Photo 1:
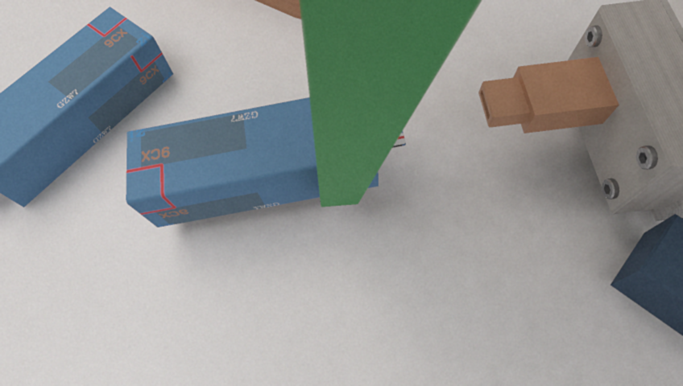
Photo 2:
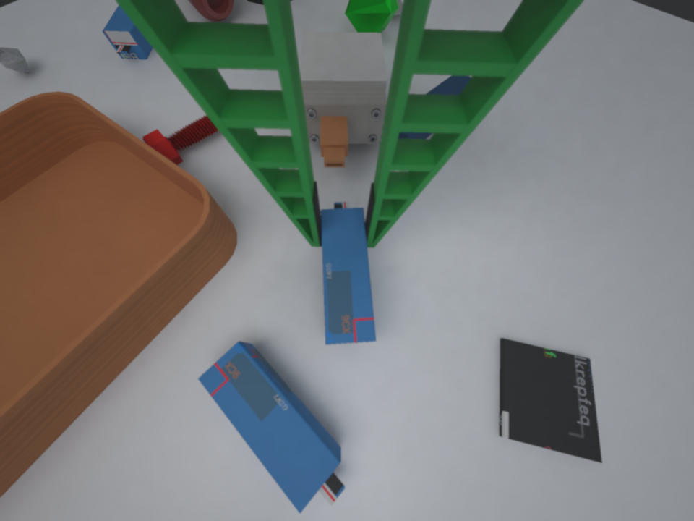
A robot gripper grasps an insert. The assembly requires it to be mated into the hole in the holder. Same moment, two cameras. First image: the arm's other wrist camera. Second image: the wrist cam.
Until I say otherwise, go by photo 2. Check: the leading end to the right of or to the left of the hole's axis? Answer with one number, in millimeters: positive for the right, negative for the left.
3
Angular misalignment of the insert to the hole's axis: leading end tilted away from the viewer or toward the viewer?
Toward
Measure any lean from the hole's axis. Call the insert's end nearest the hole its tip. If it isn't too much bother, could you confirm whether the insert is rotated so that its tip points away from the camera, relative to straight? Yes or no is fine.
No
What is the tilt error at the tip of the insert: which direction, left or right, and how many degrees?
Left, 2°
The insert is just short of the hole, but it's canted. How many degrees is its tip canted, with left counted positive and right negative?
+2°
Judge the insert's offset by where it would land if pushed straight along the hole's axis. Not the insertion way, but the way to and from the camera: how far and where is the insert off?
3 mm too far from the camera
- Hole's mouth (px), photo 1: (484, 104)
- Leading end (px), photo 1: (402, 132)
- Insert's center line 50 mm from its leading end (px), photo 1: (222, 166)
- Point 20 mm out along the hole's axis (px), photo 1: (411, 113)
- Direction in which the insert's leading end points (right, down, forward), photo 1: [0.98, -0.18, -0.01]
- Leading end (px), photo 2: (341, 202)
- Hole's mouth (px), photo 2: (334, 164)
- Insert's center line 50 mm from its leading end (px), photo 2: (347, 294)
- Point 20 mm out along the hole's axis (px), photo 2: (334, 194)
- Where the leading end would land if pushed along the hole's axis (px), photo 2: (340, 169)
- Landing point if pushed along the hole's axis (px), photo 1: (484, 122)
